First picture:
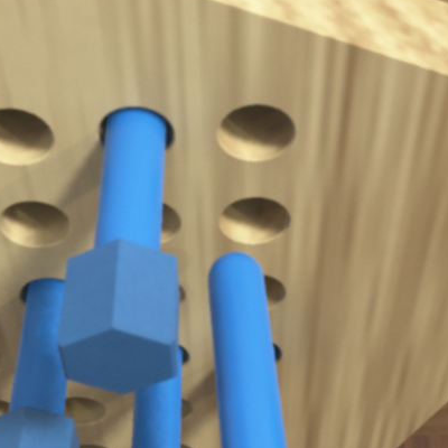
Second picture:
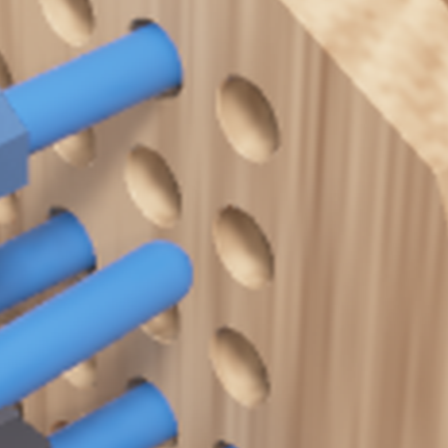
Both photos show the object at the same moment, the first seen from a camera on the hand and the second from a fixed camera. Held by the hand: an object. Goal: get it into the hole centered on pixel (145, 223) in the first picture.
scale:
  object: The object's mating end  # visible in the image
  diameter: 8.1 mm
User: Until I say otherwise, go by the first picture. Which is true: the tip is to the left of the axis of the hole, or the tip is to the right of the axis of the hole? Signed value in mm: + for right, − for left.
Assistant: 13.1
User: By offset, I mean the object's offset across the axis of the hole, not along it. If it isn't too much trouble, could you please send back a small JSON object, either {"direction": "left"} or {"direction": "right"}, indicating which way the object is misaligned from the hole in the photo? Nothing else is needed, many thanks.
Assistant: {"direction": "right"}
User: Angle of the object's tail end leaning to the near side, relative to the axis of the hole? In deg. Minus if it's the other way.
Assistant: 0
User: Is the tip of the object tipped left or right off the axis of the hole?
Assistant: left
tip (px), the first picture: [233, 258]
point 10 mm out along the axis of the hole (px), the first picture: [141, 276]
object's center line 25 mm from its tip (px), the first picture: [250, 413]
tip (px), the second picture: [183, 260]
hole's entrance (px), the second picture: [152, 185]
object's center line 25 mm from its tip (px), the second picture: [26, 354]
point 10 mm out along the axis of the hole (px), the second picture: [89, 217]
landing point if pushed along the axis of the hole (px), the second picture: [224, 238]
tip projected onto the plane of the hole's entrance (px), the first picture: [232, 224]
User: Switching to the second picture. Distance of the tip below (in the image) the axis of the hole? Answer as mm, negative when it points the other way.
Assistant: 9.6
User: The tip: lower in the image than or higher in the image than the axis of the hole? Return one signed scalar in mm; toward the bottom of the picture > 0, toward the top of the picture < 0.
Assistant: 9.6
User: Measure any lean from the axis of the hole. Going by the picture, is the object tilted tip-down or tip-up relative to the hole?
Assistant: tip-up
